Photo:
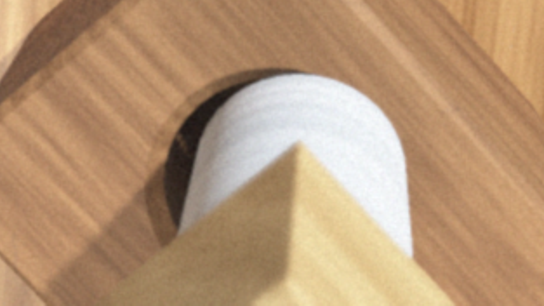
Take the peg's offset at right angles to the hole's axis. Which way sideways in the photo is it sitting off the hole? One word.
right
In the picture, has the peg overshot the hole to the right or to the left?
It has overshot to the right.
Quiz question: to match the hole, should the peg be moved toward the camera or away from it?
Away from it
